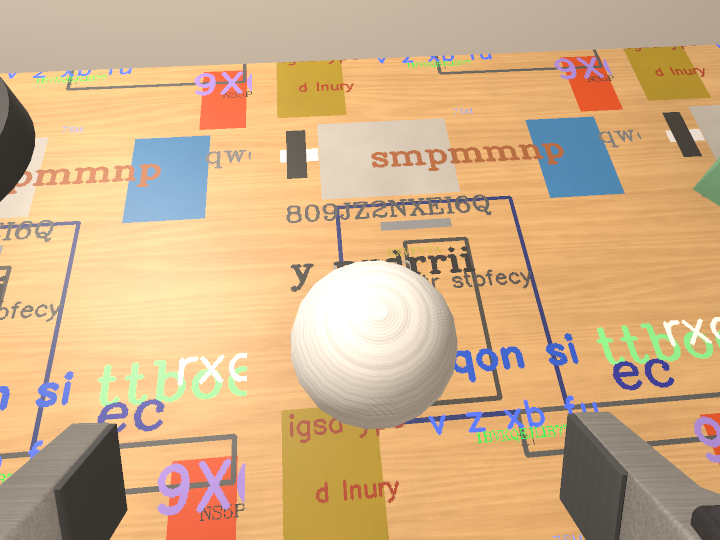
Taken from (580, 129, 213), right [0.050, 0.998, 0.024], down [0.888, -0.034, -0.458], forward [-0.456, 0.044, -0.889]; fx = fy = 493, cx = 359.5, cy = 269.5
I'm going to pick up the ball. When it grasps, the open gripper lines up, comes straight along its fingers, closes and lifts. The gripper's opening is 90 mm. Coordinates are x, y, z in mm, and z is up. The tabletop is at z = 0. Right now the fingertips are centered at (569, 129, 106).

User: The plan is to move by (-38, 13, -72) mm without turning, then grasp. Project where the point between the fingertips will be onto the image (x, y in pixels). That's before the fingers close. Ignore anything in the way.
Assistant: (376, 371)

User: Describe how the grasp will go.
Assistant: It's held firmly, and lifts cleanly.
